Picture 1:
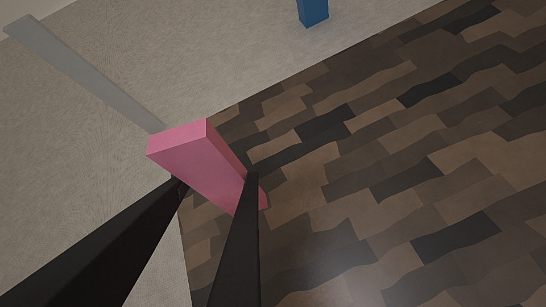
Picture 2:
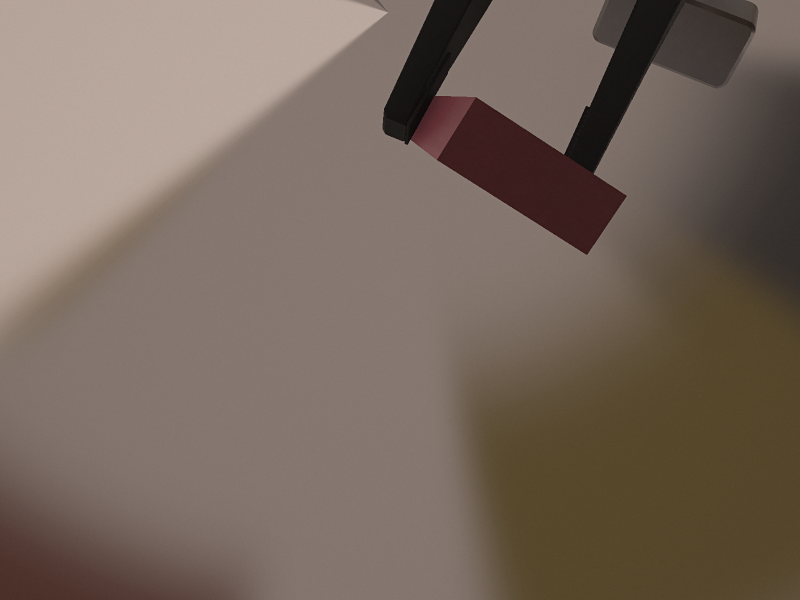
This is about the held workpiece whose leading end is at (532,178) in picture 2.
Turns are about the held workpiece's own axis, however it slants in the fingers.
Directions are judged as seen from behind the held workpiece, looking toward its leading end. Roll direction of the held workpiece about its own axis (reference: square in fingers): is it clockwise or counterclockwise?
Counterclockwise

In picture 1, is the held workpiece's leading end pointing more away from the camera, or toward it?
Away

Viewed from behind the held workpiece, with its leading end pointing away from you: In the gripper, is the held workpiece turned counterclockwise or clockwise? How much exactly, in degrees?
Counterclockwise, 10.4°

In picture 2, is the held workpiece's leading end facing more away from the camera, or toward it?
Toward
